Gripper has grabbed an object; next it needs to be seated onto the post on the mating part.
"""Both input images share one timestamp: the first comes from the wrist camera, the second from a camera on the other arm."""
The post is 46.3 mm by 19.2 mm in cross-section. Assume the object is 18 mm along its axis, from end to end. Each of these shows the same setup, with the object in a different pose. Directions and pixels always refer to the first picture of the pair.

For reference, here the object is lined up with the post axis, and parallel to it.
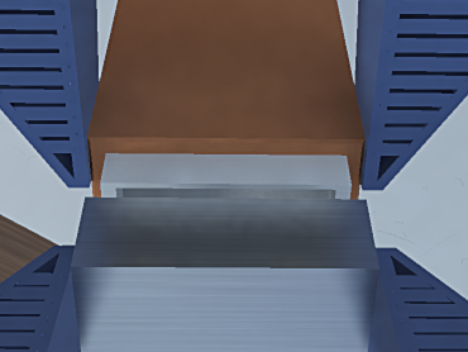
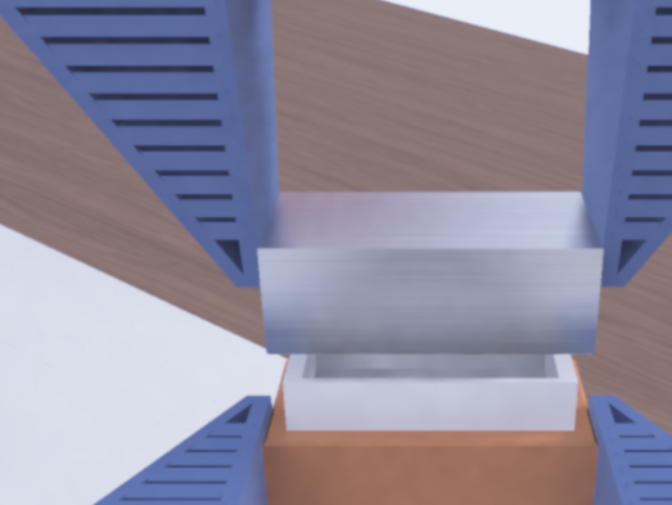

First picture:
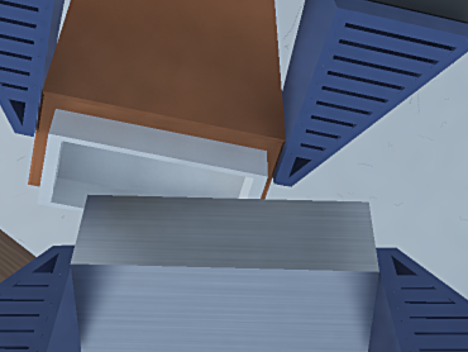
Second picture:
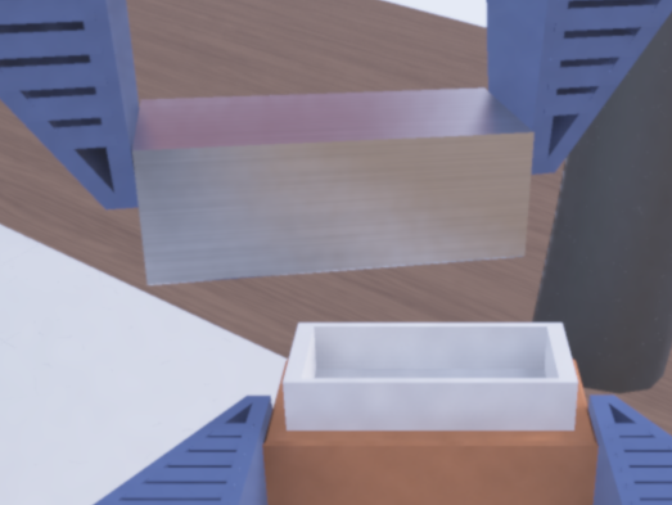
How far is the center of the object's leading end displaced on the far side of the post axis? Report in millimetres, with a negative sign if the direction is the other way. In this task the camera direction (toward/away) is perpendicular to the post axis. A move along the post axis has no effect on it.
-9.6
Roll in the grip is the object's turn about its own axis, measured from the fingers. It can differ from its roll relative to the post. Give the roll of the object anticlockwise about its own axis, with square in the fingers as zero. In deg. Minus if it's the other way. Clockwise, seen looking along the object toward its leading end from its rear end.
0
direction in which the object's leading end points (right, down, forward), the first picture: [0.02, -0.57, 0.82]
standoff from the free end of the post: 25.9 mm

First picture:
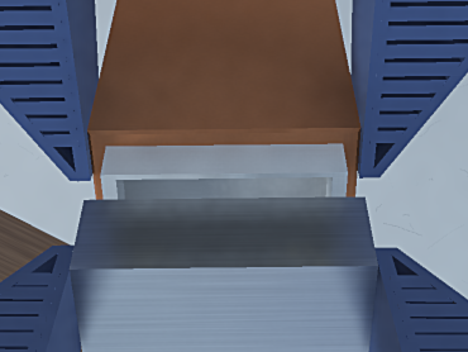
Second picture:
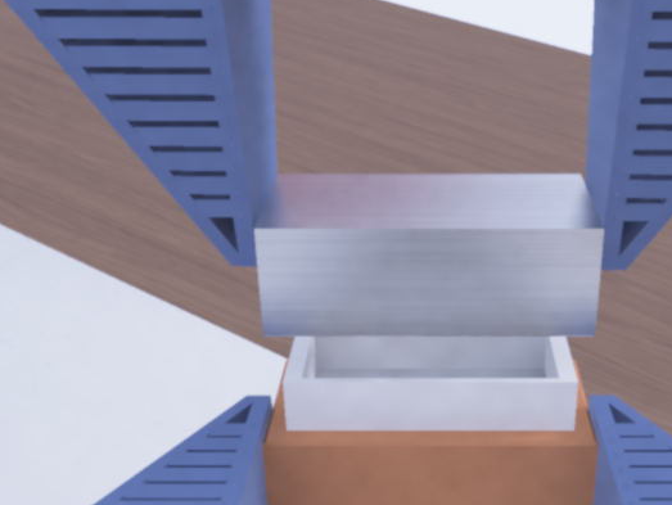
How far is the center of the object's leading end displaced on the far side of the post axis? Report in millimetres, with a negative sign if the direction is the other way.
-0.1
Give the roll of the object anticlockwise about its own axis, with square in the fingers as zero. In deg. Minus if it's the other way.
1
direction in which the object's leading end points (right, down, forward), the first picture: [-0.01, -0.57, 0.82]
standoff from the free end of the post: 9.2 mm

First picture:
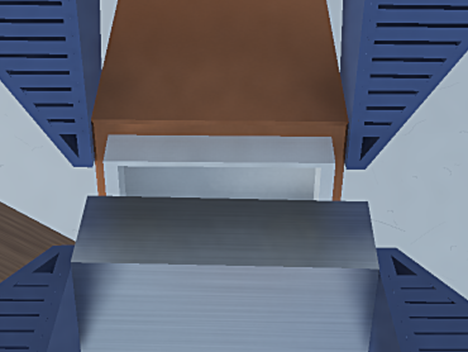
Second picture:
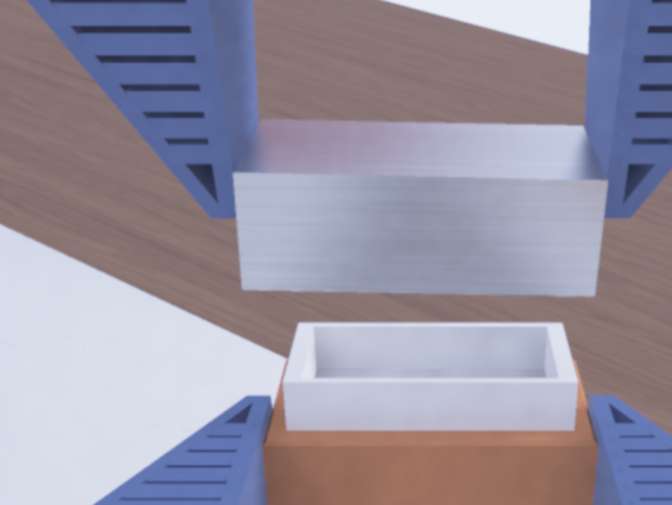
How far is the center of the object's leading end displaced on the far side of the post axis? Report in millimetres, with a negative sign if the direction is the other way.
-4.8
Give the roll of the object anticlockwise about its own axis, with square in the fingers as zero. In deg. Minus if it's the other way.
0
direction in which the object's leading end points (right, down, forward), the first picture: [0.01, -0.55, 0.84]
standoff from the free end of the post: 19.3 mm

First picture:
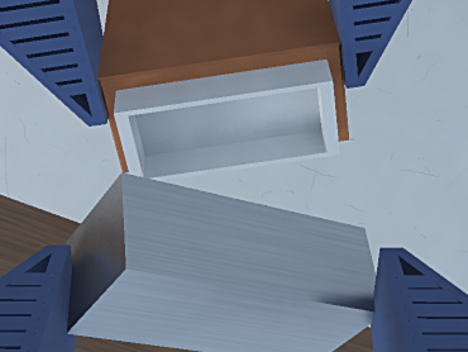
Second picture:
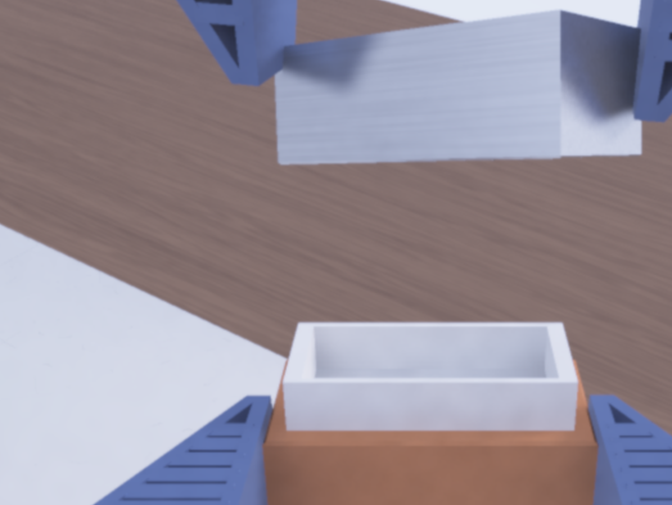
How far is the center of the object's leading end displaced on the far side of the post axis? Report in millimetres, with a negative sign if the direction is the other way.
-1.8
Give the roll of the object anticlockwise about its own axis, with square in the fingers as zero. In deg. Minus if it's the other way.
-30
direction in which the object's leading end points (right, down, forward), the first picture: [-0.12, -0.79, 0.61]
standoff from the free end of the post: 34.0 mm

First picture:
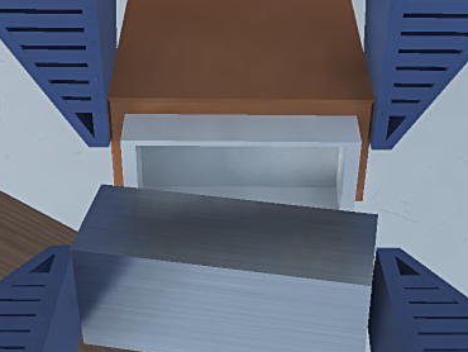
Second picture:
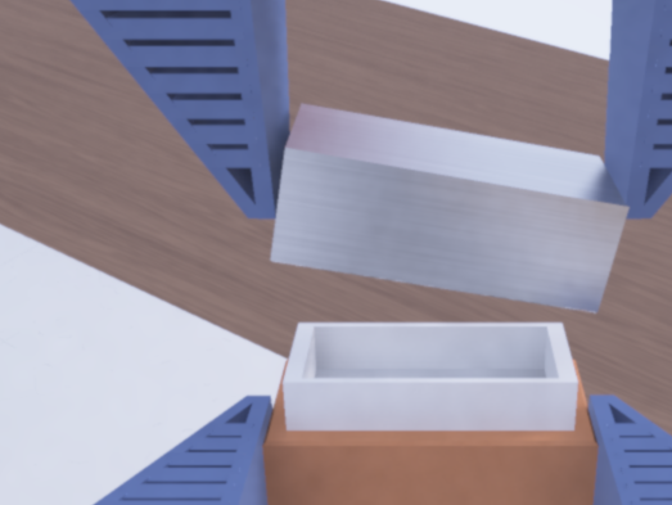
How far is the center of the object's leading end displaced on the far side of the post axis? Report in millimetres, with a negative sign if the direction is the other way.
2.3
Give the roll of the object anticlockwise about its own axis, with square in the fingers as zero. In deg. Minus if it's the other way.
2
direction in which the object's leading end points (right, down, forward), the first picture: [0.18, -0.56, 0.81]
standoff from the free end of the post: 16.3 mm
